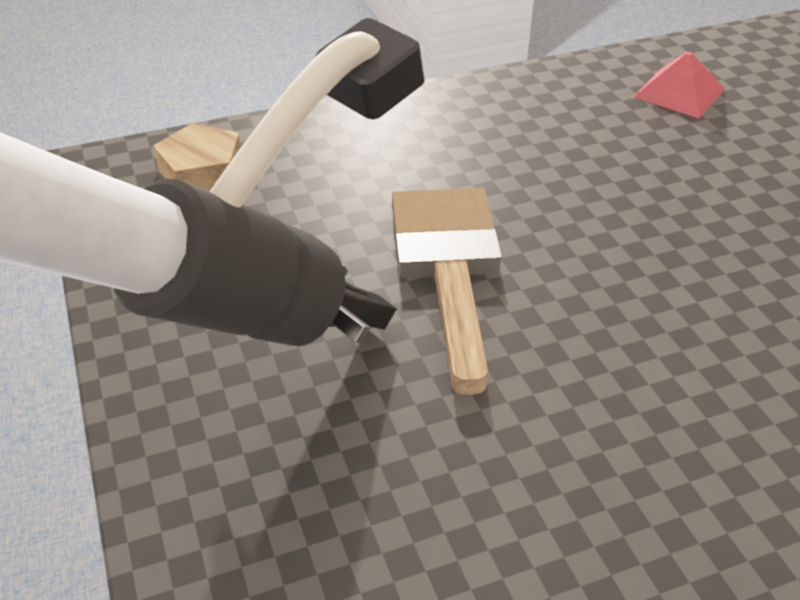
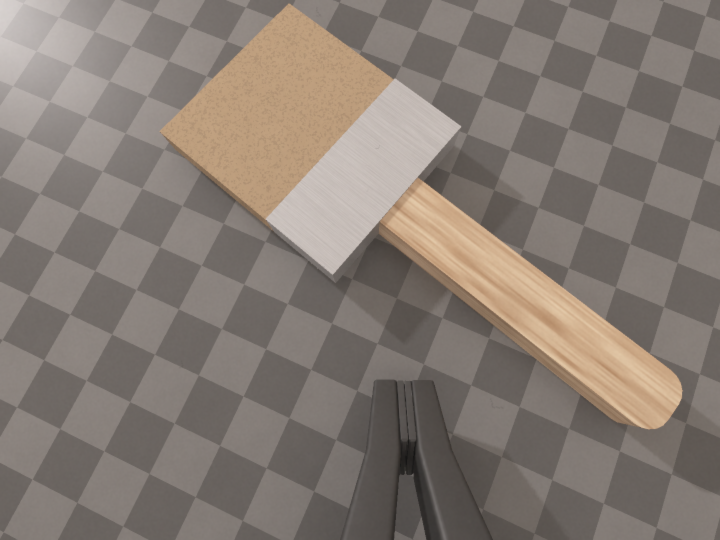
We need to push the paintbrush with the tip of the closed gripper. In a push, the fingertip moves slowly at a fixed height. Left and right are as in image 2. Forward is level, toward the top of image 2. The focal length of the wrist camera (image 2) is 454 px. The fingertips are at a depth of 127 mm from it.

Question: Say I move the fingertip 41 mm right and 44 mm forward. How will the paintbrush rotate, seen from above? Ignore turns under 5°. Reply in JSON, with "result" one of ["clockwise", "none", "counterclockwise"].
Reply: {"result": "counterclockwise"}
